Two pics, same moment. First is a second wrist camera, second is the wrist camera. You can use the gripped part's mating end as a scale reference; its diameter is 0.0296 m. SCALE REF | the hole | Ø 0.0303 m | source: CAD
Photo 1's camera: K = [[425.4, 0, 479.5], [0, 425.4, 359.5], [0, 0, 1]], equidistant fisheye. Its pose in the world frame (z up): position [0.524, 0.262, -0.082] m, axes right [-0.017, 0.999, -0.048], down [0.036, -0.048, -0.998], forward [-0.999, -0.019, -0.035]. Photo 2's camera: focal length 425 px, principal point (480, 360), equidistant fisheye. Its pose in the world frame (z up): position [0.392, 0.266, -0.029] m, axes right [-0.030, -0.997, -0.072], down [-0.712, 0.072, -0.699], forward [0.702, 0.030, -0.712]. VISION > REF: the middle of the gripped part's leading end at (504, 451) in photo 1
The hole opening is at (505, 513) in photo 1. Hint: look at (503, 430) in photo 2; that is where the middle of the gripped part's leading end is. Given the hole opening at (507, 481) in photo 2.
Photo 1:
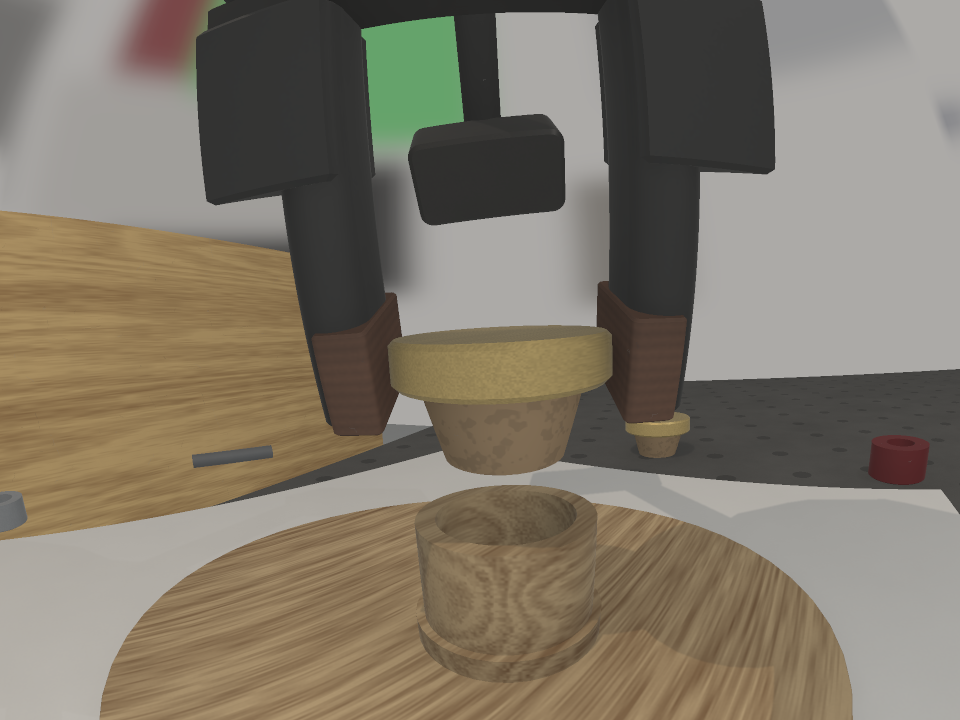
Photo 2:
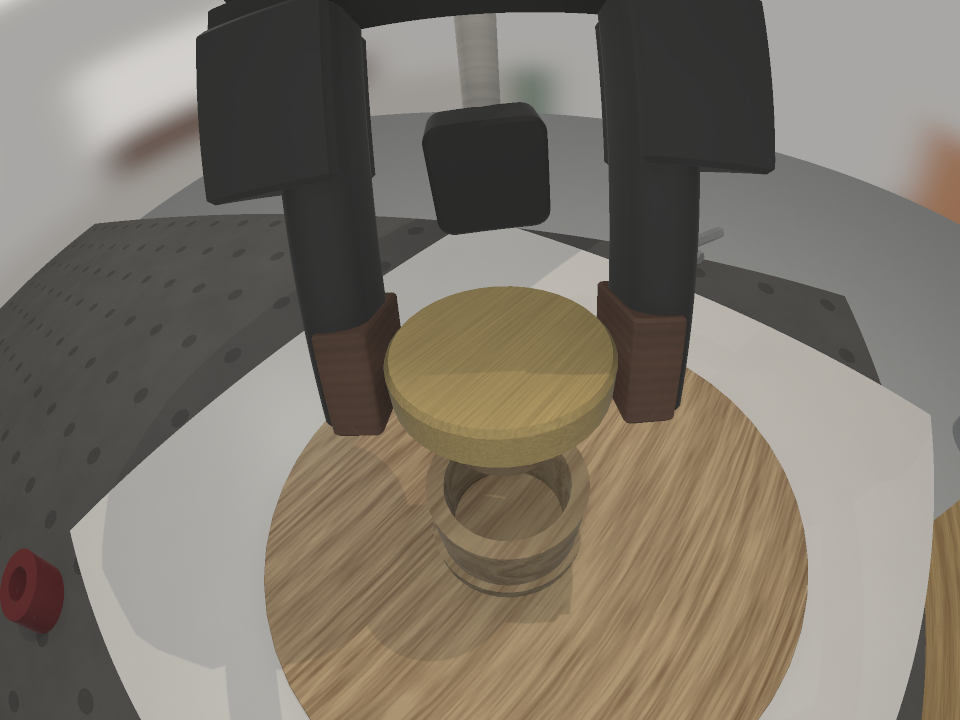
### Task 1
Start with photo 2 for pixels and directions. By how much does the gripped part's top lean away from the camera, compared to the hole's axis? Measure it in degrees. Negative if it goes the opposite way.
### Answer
5.6

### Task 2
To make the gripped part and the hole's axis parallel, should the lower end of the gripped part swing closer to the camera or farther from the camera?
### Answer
farther

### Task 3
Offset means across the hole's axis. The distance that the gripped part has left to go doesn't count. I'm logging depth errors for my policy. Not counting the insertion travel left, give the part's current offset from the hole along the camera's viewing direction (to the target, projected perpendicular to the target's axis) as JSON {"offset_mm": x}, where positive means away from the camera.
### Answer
{"offset_mm": 4}

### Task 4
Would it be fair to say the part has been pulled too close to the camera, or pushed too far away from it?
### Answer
pushed
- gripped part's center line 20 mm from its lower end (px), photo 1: (500, 350)
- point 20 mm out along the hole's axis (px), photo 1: (502, 423)
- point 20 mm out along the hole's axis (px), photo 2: (505, 433)
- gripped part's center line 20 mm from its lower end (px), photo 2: (500, 357)
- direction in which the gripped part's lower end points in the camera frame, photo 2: [0.07, 0.77, 0.64]
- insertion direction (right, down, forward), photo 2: [0.07, 0.70, 0.71]
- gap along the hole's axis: 15 mm
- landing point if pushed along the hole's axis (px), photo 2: (505, 466)
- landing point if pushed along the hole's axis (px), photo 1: (507, 521)
